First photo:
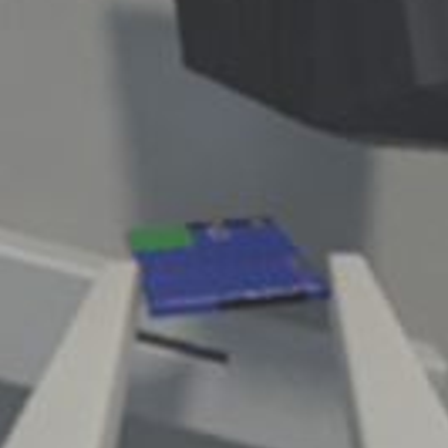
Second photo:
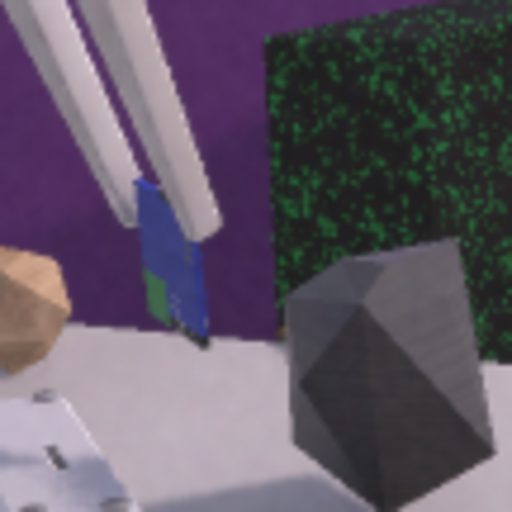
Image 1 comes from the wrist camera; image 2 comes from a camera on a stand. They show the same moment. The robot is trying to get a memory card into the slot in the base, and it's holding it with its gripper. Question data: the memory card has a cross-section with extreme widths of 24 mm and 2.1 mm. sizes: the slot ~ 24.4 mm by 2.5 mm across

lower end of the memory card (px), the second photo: [180, 330]
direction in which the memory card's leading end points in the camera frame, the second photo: [0.15, 0.91, 0.38]
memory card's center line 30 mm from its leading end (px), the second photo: [165, 204]
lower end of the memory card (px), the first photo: [199, 228]
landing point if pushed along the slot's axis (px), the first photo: [204, 208]
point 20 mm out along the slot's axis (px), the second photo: [50, 365]
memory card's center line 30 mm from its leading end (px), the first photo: [238, 296]
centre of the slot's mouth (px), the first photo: [168, 345]
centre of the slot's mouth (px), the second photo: [56, 455]
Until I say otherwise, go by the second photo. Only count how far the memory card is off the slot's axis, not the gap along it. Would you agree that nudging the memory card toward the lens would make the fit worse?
No
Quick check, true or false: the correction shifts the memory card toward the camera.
True
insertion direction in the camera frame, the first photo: [0.00, -0.14, 0.99]
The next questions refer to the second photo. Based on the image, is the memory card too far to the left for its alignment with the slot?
No
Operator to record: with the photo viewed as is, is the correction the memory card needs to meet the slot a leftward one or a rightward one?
Leftward
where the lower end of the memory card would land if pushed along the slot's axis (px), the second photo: [186, 445]
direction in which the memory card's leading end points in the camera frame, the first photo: [-0.22, -0.29, 0.93]
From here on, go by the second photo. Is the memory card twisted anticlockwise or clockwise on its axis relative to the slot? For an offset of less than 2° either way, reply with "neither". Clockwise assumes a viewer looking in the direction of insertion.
anticlockwise
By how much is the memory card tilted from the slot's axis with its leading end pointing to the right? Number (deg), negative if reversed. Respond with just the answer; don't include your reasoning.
4
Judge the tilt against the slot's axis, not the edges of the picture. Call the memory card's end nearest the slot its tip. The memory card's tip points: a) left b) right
b
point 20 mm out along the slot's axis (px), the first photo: [159, 378]
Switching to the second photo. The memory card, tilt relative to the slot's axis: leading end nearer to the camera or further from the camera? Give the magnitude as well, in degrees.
further, 15°
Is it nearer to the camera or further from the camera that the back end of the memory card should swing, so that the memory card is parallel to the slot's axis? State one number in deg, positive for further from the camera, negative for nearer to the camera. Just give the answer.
15
